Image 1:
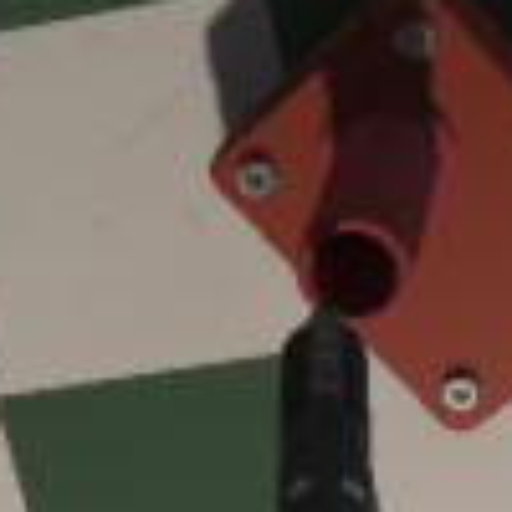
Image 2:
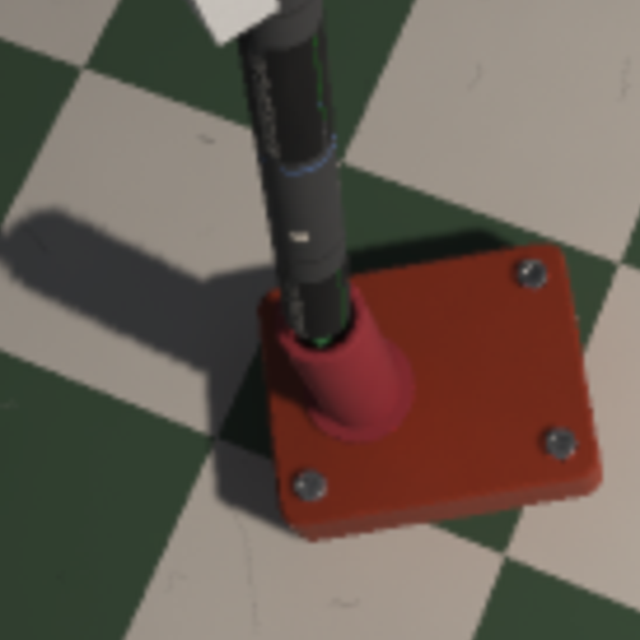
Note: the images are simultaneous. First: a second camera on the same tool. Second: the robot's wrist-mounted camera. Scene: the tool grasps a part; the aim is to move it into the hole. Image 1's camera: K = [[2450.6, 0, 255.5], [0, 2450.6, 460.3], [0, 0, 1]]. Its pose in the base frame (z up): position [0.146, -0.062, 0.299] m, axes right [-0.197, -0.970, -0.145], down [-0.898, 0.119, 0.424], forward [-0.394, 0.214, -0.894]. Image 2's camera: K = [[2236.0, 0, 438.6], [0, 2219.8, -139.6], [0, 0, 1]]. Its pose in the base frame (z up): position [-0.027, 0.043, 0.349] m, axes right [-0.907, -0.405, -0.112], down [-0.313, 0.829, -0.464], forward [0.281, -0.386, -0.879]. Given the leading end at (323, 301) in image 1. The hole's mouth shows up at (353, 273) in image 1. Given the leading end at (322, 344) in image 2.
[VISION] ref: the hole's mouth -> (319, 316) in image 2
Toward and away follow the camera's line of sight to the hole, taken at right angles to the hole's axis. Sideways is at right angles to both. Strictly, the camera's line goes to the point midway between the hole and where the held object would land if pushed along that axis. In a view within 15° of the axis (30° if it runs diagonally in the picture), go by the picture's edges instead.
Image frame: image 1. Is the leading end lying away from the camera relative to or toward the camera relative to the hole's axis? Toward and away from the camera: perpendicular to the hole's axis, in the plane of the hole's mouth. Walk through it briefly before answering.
Image 1: leading end at (323, 301), hole at (353, 273)
Image 2: leading end at (322, 344), hole at (319, 316)
Let g be the gap along the axis, d the offset away from image 1's camera, and s the offset to the right in image 1
s ≈ -2.1 mm
In image 1 it looks 4.0 mm out along the axis: 0.37 g + 0.93 d + 0.01 s = 4.0
In image 2 it looks -3.5 mm out along the axis: 0.32 g - 0.93 d + 0.15 s = -3.5
Solving: g = 1.2 mm, d = 3.8 mm
Answer: Away

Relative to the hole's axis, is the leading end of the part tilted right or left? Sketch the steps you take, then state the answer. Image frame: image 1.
Leading end at (323, 301)
30 mm back along its center line: (324, 426)
If it were straight, that would be at (287, 412)
The difference has a component of 39.7 px right
At about 10.07 px/mm, that's 39.7 / 10.07 = 3.9 mm
Its tail end leans asin(3.9 / 30) = 7° that way, so its leading end points left
Answer: Left
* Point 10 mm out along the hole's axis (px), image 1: (343, 306)
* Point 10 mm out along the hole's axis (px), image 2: (307, 295)
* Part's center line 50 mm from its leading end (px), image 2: (303, 200)
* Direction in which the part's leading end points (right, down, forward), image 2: [0.00, 0.53, 0.85]
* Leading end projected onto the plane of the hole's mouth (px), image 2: (323, 346)
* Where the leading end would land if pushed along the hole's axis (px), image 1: (325, 297)

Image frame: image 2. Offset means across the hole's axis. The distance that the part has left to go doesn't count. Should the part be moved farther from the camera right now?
Yes

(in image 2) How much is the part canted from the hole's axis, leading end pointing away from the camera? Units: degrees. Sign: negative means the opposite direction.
0
